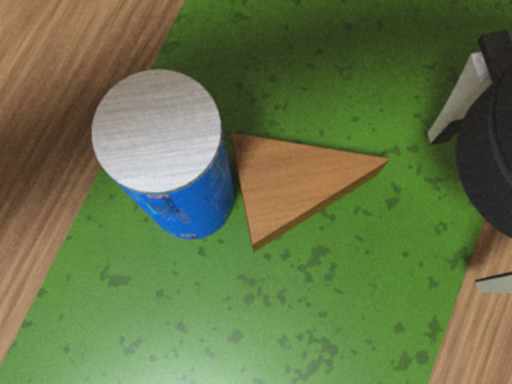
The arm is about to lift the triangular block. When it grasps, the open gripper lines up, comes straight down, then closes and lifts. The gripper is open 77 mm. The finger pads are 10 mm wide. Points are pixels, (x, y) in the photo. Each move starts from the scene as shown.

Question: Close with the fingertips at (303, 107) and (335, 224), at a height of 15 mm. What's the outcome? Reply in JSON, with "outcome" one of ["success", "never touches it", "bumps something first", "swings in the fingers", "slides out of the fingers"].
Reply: {"outcome": "success"}

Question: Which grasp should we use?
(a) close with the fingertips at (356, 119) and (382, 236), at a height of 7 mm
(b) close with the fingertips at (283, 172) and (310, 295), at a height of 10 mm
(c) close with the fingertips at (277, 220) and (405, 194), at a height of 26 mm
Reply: (a)

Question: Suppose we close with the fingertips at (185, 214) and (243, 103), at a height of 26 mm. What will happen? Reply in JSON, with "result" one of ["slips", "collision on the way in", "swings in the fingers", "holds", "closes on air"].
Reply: {"result": "collision on the way in"}
